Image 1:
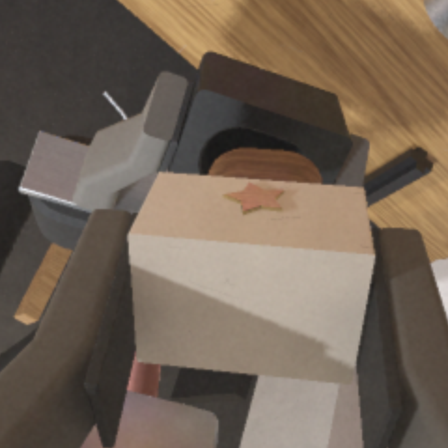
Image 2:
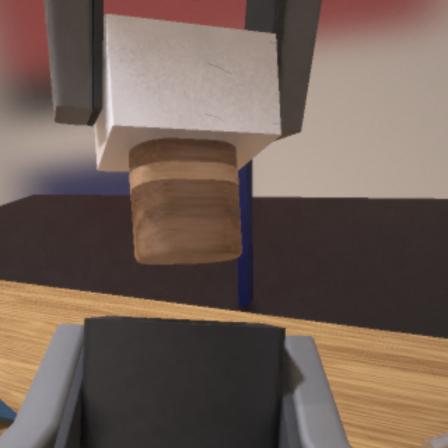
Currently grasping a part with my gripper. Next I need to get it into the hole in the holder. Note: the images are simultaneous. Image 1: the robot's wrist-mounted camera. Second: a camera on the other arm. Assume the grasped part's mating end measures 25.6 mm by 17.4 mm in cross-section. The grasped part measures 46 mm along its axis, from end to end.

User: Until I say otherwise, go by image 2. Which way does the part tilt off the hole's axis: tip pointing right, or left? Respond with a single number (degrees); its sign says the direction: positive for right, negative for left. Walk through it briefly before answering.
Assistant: Tip at (189,259)
30 mm back along its center line: (181,130)
If it were straight, that would be at (195,129)
The difference has a component of 14.2 px left
At about 4.28 px/mm, that's 14.2 / 4.28 = 3.3 mm
Its back end leans asin(3.3 / 30) = 6° that way, so its tip points right
So: 6
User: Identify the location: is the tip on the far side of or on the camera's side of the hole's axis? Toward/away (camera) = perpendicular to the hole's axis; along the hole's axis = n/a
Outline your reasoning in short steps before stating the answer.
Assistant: Image 2: tip at (189,259), hole at (184,321)
Image 1: tip at (264,183), hole at (255,169)
Let g be the gap along the axis, d the offset away from image 2's camera, and s the offset to the right in image 2
s ≈ 0.3 mm
In image 2 it looks 14.6 mm out along the axis: 1.0 g + 0.03 d = 14.6
In image 1 it looks 3.2 mm out along the axis: 0.49 g - 0.81 d + 0.32 s = 3.2
Solving: g = 14.5 mm, d = 4.9 mm
So: far side
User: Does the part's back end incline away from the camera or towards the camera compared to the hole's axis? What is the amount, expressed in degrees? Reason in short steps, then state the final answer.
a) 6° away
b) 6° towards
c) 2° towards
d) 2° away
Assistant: If it were straight, the part would be seen about 96° from end-on
It's seen about 98° from end-on
Its back end leans 98 - 96 = 2° away from the camera, so its tip points towards the camera
So: d
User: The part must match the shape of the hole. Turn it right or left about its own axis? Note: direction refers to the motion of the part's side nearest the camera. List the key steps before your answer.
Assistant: Across its tip, its midline runs from (139,260) to (236,258)
Matched to the hole, that would run from (138,262) to (240,255)
So it's rolled about 18° right
So: left
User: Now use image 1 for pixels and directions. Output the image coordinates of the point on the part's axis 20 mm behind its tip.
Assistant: (258,229)
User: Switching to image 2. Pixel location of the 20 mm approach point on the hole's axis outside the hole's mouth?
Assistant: (189,232)
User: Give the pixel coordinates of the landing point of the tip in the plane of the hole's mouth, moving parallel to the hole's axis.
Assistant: (185,320)
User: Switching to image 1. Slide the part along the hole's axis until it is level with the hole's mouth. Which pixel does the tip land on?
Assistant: (263,152)
